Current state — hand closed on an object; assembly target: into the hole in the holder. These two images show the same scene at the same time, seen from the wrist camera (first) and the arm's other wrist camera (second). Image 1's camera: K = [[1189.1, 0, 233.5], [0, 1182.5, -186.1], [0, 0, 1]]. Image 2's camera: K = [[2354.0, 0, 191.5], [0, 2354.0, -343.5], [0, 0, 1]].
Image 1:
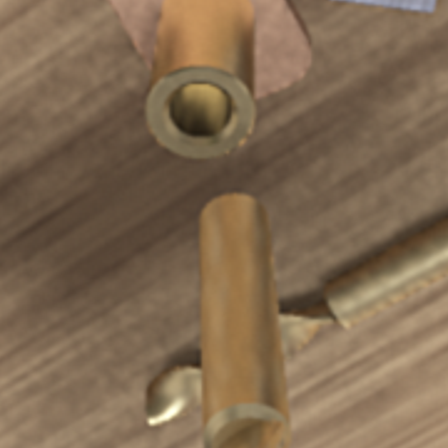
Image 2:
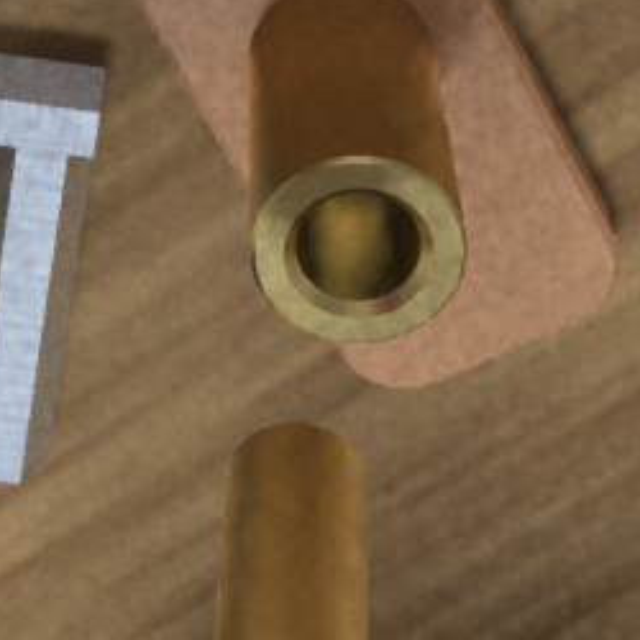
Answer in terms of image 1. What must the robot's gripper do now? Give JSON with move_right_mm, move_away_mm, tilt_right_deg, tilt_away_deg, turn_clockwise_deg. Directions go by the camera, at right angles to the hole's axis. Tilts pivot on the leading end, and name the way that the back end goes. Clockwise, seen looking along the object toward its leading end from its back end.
{"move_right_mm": -5.5, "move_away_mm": 0.7, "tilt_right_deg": -3, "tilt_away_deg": 0, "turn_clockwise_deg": 0}
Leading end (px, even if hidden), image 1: [233, 218]
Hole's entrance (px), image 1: [200, 114]
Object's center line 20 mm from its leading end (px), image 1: [240, 327]
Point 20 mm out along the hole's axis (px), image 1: [194, 195]
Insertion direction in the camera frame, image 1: [0.01, -0.33, 0.94]
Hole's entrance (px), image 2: [359, 254]
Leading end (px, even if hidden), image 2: [297, 472]
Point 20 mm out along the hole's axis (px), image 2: [374, 415]
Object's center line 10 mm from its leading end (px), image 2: [293, 573]
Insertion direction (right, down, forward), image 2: [0.01, -0.33, 0.94]
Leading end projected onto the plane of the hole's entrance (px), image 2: [287, 258]
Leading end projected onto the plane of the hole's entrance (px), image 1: [236, 111]
